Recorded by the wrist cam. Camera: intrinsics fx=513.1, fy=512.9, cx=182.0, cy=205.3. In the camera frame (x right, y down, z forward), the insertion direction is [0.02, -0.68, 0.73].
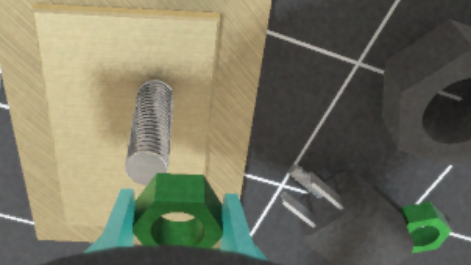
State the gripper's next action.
Shift the gripped item 9.0 mm left and 0.8 mm farther from the camera. Then push it straight on.
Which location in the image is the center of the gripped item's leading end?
(178, 203)
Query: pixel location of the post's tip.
(146, 169)
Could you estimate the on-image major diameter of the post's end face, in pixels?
43 px
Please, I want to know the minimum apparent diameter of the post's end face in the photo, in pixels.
33 px
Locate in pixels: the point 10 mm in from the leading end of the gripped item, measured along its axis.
(177, 231)
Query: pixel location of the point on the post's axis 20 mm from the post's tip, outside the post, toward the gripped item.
(140, 222)
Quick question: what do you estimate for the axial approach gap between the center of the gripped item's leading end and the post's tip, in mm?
13.0 mm
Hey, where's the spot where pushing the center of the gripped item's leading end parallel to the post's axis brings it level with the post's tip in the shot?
(180, 170)
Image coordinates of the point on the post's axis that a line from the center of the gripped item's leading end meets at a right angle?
(142, 202)
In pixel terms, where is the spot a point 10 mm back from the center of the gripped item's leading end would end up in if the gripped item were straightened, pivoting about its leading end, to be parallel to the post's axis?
(177, 231)
